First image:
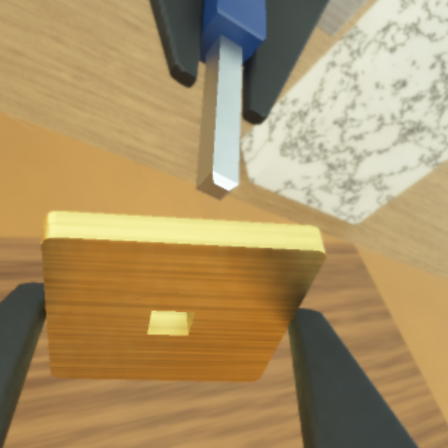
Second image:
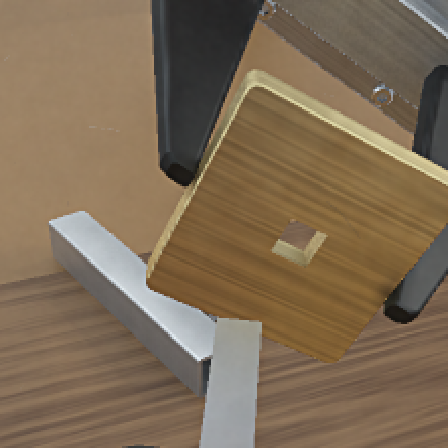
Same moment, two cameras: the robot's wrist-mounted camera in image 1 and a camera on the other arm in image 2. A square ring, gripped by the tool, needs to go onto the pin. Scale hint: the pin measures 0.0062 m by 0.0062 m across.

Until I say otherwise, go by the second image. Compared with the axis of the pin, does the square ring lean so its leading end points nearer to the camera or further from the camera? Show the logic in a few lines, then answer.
Leading end at [299, 243]
10 mm back along its center line: [295, 211]
If it were straight, that would be at [298, 218]
The difference has a component of 6.5 px nearer to the camera
At about 5.46 px/mm, that's 6.5 / 5.46 = 1.2 mm
Its rear end leans asin(1.2 / 10) = 7° that way, so its leading end points further from the camera
Answer: Further

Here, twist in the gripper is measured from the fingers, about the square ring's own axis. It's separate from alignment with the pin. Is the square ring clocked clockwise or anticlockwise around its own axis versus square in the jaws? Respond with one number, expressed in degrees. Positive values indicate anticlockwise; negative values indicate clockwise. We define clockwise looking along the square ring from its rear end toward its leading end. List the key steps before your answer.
Across its leading end, its midline runs from [191, 193] to [396, 289]
Square in the fingers, that would run from [196, 185] to [390, 295]
So it's rolled about 4° clockwise
Answer: -4

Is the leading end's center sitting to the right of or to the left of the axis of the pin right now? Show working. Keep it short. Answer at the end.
Leading end at [299, 243], pin at [237, 334]
Gap along the axis ≈ 29.4 mm
Pushed straight on, it lands at [299, 336]
Its miss has a component of 61.4 px to the right
Scale that way ≈ 7.03 px/mm
Offset = 61.4 / 7.03 = 8.7 mm
Answer: Right

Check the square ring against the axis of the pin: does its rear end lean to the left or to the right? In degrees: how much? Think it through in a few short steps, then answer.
Leading end at [299, 243]
10 mm back along its center line: [295, 211]
If it were straight, that would be at [298, 218]
The difference has a component of 4.1 px to the left
At about 5.68 px/mm, that's 4.1 / 5.68 = 0.7 mm
Its rear end leans asin(0.7 / 10) = 4° that way, so its leading end points to the right
Answer: Left, 4°

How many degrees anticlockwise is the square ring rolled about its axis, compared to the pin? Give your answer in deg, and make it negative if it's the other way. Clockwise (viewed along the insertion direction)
23

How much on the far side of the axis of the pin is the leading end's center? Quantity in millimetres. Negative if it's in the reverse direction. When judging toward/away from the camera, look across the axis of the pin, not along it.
-0.1

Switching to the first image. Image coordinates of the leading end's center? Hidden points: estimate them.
[169, 299]

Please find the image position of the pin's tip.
[216, 191]

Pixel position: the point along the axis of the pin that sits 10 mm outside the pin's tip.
[214, 230]

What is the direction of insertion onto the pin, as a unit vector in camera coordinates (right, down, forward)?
[0.08, -0.85, 0.52]

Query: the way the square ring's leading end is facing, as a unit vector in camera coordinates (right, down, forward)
[-0.04, -0.82, 0.56]

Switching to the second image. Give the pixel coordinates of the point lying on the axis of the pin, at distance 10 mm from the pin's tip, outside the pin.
[241, 299]

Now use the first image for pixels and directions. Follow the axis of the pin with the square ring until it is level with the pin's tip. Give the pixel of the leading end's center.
[181, 171]

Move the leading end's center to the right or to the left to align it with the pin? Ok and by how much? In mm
Right, 7.2 mm

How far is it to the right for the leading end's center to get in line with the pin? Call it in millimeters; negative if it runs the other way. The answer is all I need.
7.2
